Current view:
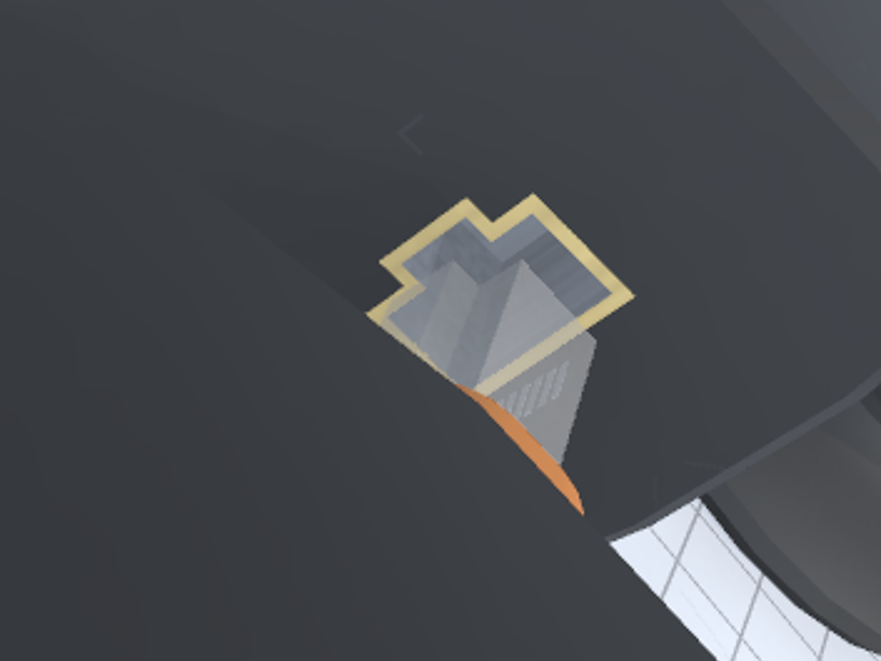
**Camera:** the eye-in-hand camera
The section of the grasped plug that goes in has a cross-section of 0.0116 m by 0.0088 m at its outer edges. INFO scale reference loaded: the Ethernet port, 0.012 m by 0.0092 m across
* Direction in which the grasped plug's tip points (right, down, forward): [0.27, -0.48, 0.84]
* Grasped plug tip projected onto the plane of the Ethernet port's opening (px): x=496, y=303
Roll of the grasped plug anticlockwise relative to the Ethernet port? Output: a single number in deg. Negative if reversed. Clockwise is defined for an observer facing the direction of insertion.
-2
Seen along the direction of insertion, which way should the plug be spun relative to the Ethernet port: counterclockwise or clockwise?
It should be spun counterclockwise.
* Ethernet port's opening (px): x=498, y=305
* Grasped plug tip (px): x=485, y=345
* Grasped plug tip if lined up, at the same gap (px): x=486, y=346
